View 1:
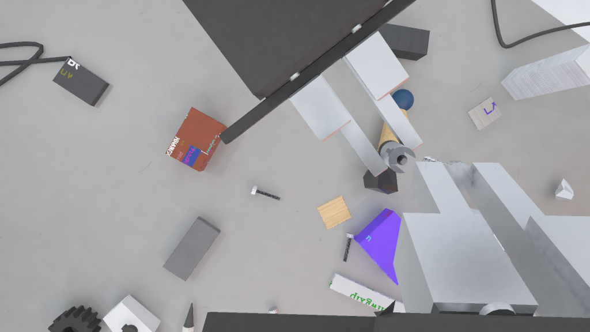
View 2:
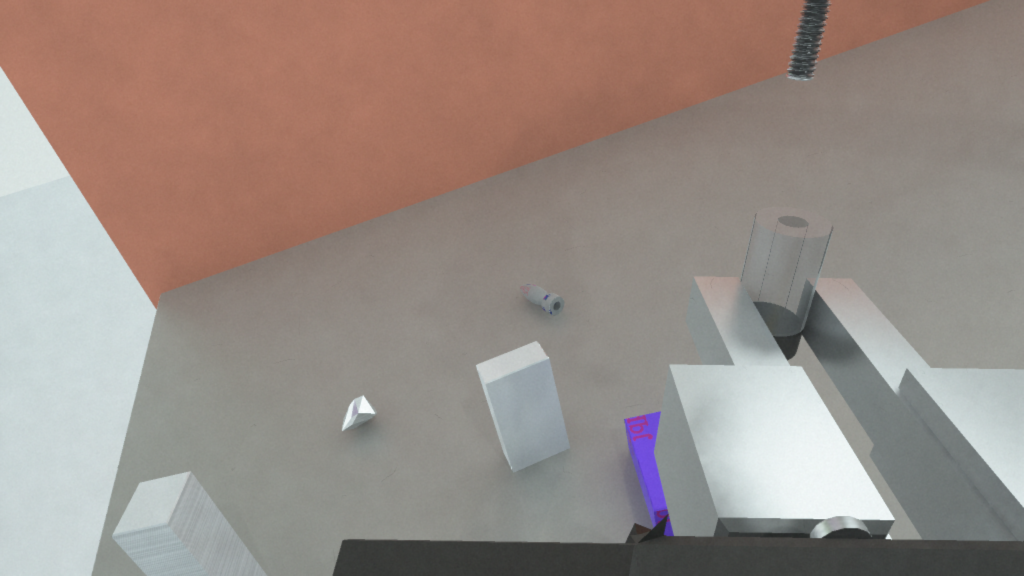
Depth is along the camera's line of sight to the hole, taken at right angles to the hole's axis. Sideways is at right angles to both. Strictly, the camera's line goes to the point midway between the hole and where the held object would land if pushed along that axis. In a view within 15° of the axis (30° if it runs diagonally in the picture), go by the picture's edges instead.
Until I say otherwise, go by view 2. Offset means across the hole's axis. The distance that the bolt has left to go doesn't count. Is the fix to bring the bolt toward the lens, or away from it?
Away from the lens, 3.0 mm.

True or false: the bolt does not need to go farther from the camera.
False

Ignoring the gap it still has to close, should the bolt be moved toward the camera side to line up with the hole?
No

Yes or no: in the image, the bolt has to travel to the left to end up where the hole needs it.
No

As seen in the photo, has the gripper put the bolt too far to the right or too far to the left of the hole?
It has put it too far to the left.
